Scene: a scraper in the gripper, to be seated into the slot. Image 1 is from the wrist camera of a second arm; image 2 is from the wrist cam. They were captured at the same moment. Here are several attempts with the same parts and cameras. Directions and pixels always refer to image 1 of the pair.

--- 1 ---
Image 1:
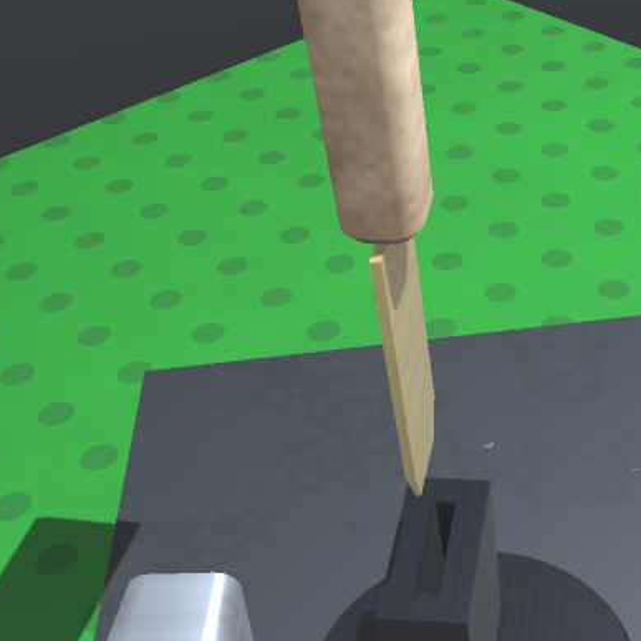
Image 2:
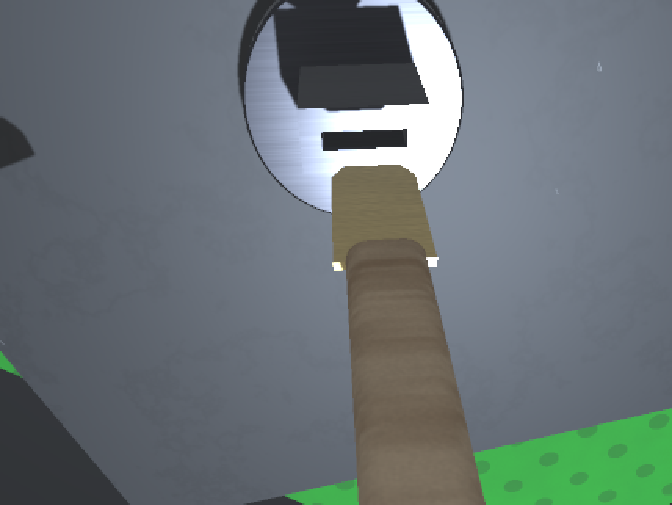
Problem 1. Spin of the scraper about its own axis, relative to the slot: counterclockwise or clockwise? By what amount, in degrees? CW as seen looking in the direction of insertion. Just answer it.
0°
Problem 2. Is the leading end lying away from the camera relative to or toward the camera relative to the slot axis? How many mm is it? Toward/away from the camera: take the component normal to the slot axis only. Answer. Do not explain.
away, 1 mm
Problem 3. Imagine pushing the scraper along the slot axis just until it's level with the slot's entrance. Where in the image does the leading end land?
(435, 541)

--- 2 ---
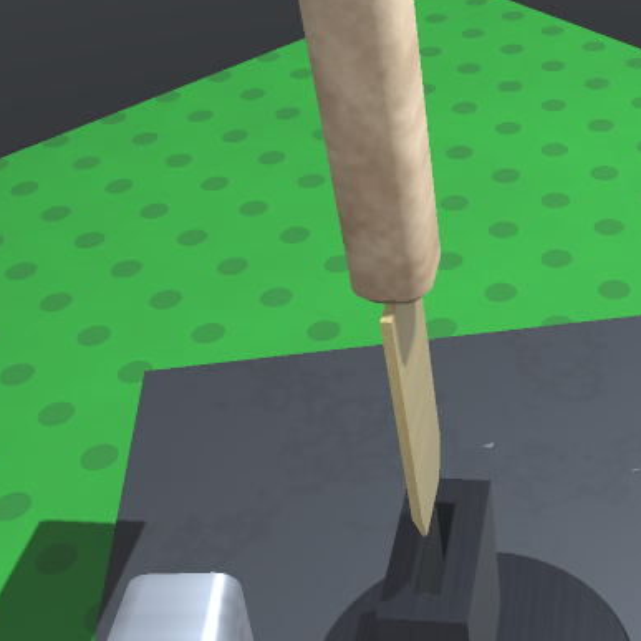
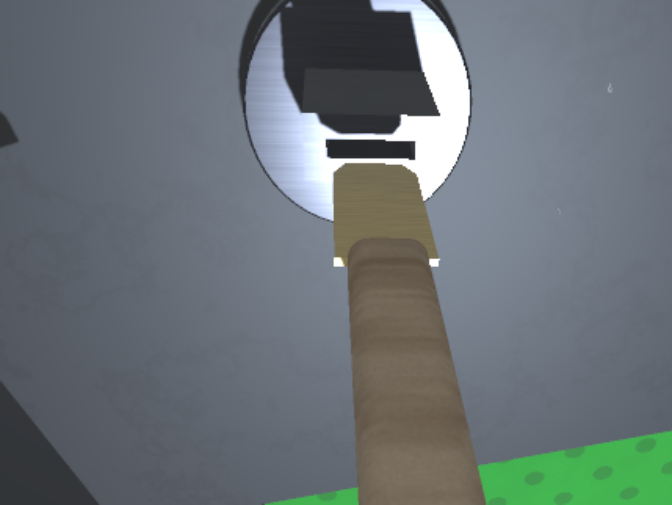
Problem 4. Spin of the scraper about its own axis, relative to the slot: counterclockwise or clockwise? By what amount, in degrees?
0°
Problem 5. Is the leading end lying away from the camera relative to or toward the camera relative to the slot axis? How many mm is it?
0 mm
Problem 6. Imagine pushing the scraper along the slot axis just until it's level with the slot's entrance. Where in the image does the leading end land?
(436, 545)

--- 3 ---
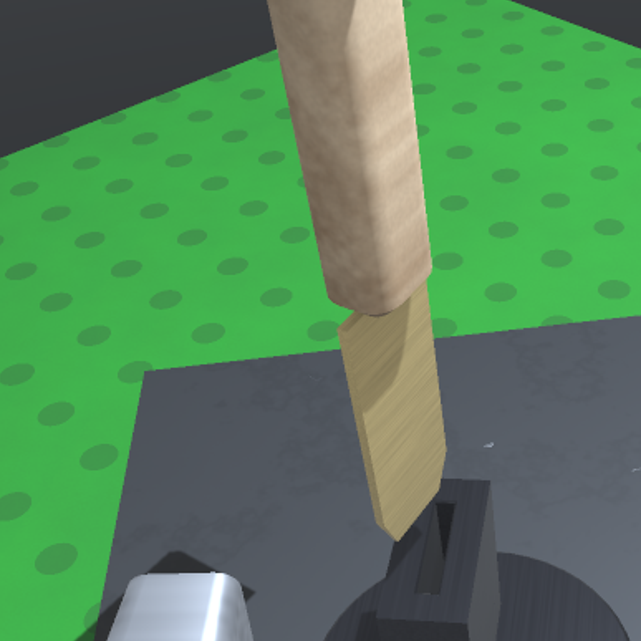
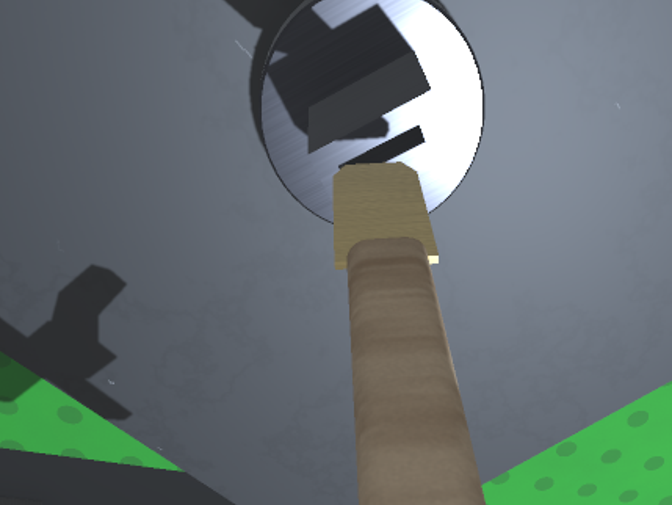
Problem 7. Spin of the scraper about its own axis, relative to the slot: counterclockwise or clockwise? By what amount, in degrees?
clockwise, 23°
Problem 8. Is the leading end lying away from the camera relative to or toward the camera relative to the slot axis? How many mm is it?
toward, 1 mm
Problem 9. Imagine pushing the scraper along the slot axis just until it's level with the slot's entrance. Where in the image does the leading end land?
(423, 553)

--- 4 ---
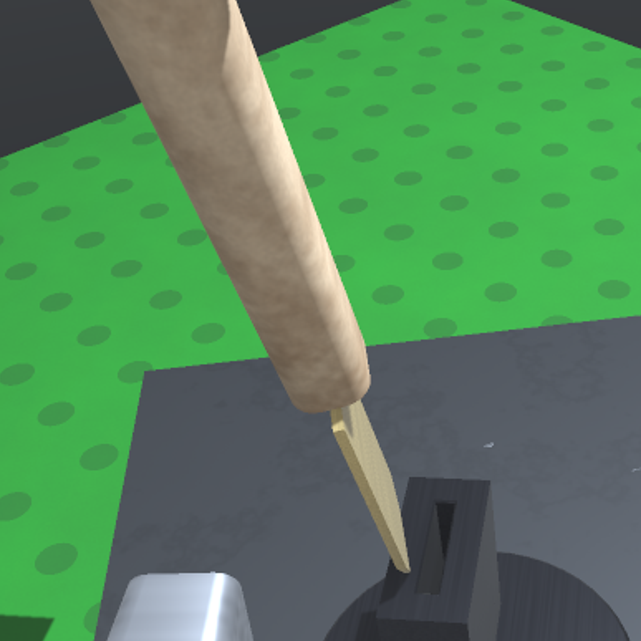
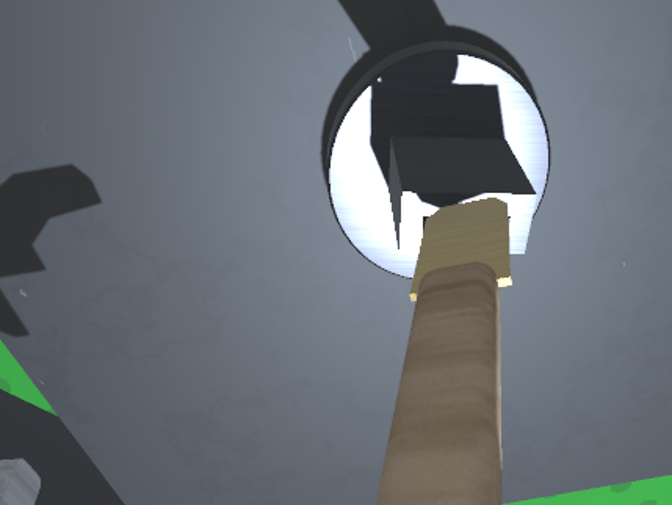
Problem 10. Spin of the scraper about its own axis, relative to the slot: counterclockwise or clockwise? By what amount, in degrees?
counterclockwise, 16°
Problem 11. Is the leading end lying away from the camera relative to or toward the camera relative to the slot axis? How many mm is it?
away, 1 mm
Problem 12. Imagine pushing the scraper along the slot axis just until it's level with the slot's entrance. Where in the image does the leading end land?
(403, 546)

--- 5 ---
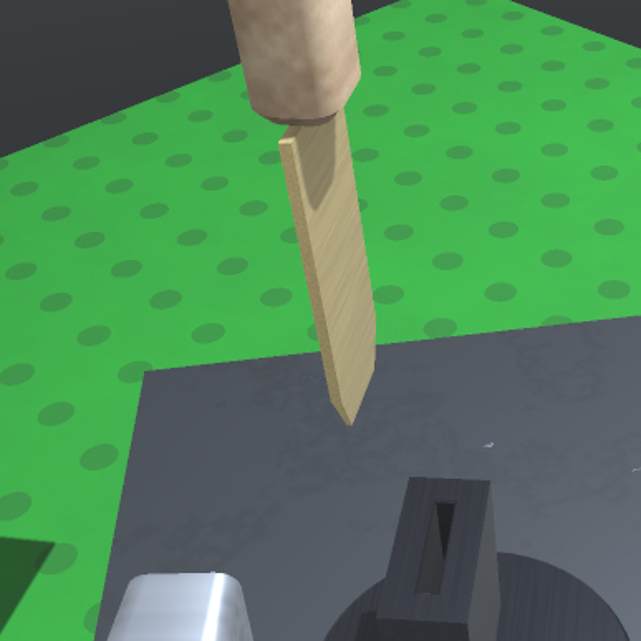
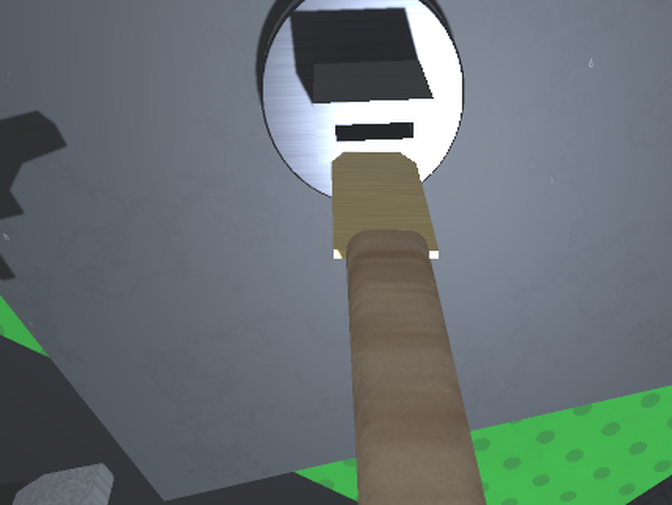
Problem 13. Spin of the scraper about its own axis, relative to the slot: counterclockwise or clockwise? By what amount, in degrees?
clockwise, 3°
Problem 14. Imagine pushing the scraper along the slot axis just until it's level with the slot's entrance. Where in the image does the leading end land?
(391, 552)

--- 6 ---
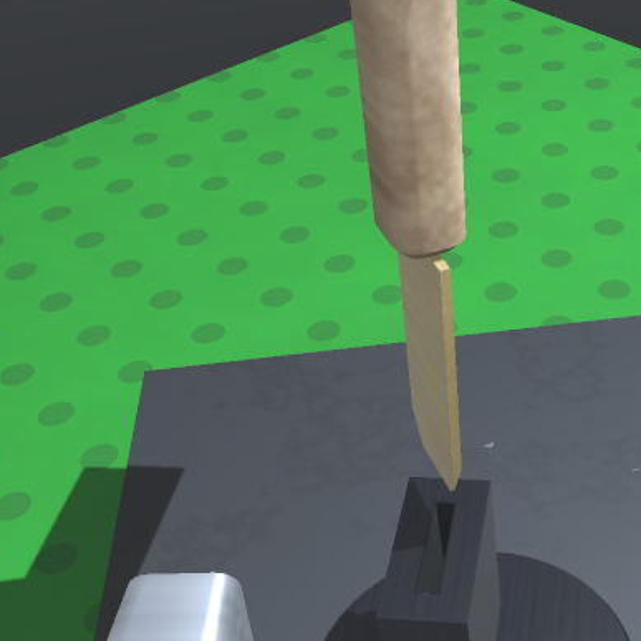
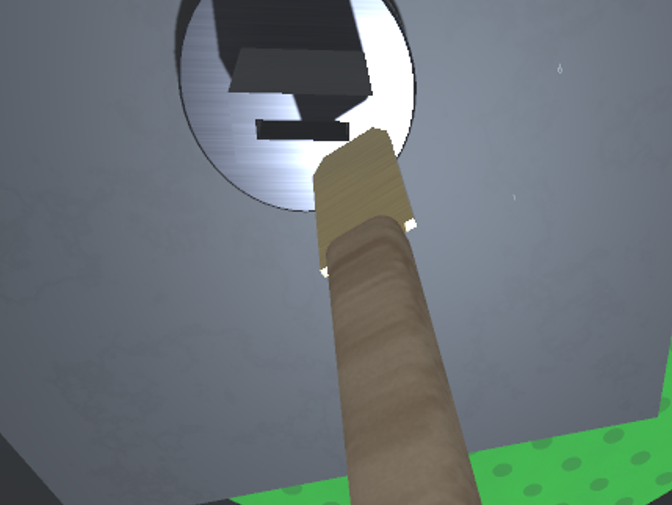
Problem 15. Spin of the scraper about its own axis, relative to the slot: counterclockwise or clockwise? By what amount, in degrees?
counterclockwise, 31°
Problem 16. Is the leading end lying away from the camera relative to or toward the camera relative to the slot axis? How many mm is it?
away, 11 mm
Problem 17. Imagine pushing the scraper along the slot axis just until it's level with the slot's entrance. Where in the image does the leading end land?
(443, 502)
